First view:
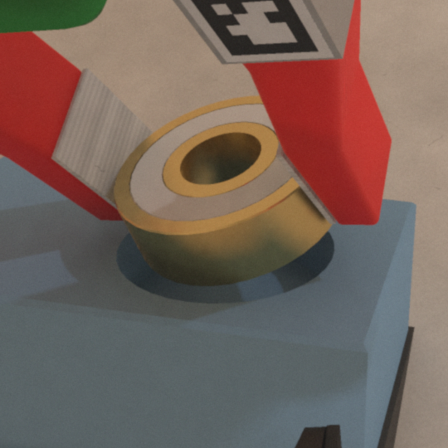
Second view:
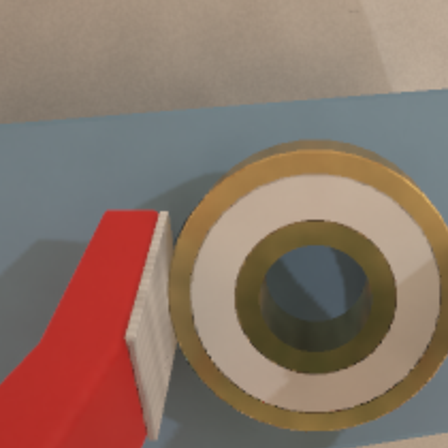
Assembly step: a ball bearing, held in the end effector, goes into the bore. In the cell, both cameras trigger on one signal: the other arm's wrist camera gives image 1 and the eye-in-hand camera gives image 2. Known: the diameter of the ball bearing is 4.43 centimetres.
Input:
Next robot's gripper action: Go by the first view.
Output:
Swing the ball bearing's tail end 16 deg right and 12 deg farther from the camera, pivoting on its leading end. Shift the ball bearing 3.2 mm left and 1.3 mm closer to the camera. Then push it straight in.
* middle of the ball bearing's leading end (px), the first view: (242, 209)
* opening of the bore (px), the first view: (228, 246)
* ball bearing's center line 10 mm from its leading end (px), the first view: (226, 172)
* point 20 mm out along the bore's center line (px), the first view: (224, 159)
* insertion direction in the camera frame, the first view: [-0.05, 0.91, 0.42]
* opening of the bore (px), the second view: (295, 290)
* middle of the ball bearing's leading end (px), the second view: (315, 274)
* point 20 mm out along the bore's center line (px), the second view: (314, 288)
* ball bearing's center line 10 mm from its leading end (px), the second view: (315, 292)
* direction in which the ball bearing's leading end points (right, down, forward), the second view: [-0.01, -0.31, 0.95]
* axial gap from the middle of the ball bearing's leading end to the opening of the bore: 8.1 mm
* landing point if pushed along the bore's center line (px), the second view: (308, 275)
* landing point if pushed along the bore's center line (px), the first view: (243, 243)
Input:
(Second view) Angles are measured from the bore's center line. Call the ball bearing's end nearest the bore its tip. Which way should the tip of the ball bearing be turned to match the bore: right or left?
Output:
Left
